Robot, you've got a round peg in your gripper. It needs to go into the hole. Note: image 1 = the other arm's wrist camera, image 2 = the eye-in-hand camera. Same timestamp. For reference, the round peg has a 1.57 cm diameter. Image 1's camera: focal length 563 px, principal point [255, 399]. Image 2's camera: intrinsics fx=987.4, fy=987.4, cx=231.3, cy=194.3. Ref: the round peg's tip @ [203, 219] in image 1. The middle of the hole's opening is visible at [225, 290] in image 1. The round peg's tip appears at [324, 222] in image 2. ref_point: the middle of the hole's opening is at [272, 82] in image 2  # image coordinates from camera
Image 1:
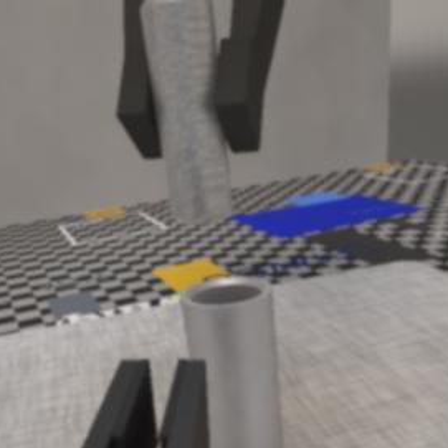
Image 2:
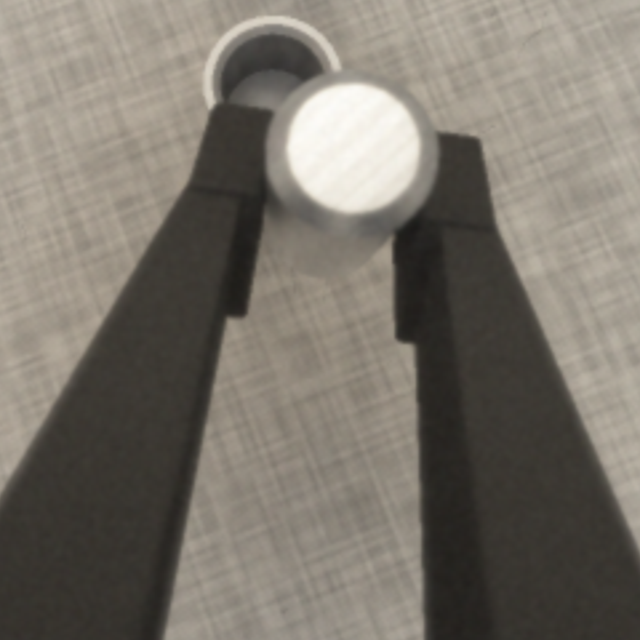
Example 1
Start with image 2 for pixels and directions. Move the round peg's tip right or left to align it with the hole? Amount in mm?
left, 6.8 mm
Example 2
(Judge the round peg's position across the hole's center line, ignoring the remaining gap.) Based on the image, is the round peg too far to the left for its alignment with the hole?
No
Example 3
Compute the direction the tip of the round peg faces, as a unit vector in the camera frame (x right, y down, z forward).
[0.04, 0.17, 0.98]
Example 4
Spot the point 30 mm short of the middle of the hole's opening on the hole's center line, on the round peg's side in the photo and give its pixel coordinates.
[274, 12]
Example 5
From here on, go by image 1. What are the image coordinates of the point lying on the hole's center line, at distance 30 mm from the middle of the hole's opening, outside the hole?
[209, 147]
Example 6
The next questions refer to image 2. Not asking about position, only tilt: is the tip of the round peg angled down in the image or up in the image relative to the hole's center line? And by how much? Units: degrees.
0 degrees
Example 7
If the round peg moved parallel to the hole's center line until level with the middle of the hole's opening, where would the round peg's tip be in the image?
[320, 233]
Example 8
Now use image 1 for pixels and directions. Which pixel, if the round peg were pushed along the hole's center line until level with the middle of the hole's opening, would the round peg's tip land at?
[209, 263]
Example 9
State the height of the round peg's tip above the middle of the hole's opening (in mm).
11.4 mm
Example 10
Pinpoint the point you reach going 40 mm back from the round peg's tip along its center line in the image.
[179, 32]
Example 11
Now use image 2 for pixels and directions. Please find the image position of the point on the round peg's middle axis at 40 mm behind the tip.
[347, 163]
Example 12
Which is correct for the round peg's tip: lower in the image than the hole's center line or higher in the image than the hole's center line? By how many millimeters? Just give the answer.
lower, 23.2 mm
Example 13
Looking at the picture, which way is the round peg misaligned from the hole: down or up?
Down
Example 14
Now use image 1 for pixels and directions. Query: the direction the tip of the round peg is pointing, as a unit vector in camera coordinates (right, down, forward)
[0.08, 0.87, 0.49]
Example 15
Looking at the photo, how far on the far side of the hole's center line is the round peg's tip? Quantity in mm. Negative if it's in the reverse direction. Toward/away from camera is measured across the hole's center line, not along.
23.9
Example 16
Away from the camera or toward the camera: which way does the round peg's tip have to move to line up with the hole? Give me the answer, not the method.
toward
